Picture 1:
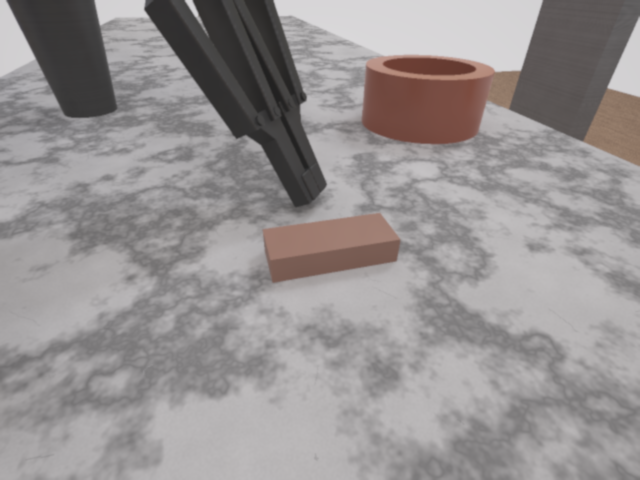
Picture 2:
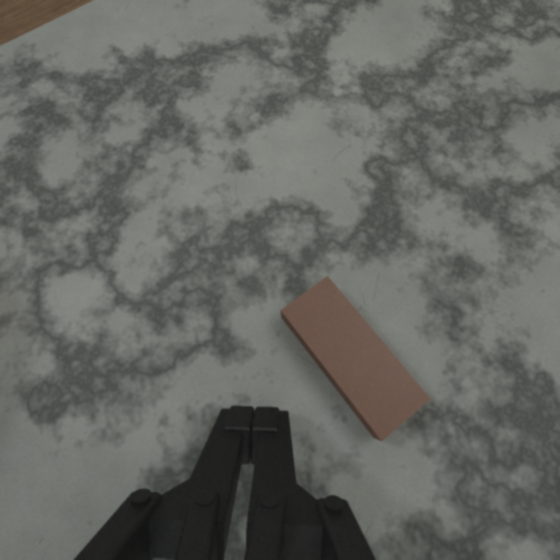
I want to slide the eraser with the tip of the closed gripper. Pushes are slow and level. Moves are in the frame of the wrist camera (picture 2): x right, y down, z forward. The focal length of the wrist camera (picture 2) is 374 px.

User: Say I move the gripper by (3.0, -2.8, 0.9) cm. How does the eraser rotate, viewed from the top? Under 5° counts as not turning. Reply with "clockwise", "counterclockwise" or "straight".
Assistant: clockwise

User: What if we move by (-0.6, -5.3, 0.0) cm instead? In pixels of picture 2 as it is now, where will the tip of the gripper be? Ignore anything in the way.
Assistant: (236, 276)

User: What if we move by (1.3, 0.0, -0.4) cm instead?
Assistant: (291, 427)
